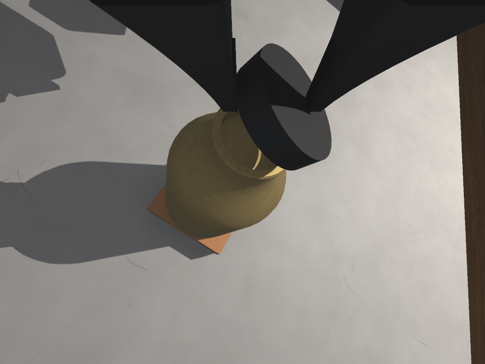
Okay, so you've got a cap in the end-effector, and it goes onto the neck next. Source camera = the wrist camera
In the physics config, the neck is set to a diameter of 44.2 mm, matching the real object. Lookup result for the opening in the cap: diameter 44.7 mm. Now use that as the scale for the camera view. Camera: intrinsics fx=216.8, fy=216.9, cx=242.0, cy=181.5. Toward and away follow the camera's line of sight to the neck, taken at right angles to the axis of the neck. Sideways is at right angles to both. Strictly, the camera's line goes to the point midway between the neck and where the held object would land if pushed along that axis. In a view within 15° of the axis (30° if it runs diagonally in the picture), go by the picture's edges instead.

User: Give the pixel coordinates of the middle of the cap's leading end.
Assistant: [276, 117]
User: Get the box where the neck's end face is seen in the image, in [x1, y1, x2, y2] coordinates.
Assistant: [214, 99, 293, 176]
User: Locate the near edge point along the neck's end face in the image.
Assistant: [232, 165]
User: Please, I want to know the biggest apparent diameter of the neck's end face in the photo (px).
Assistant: 86 px
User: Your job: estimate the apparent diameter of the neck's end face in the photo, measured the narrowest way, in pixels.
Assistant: 70 px
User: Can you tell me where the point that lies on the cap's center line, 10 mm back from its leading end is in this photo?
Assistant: [296, 105]
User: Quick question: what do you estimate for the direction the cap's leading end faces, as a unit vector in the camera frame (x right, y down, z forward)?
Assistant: [-0.69, 0.28, 0.67]
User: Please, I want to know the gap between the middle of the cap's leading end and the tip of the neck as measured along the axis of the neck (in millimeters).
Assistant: 17 mm
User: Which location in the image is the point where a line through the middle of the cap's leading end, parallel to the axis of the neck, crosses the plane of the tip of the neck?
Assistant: [260, 136]
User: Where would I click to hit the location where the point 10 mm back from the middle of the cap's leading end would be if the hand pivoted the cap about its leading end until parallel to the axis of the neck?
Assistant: [288, 102]
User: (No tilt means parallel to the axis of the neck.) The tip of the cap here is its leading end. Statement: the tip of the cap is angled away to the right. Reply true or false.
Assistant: false
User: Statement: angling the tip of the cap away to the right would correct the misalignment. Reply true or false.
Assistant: true
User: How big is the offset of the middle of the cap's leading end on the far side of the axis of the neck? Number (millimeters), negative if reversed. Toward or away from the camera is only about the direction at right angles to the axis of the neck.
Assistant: +1
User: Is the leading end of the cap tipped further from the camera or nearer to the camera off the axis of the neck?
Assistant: nearer
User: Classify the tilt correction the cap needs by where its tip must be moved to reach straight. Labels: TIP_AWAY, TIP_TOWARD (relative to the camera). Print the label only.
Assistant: TIP_AWAY
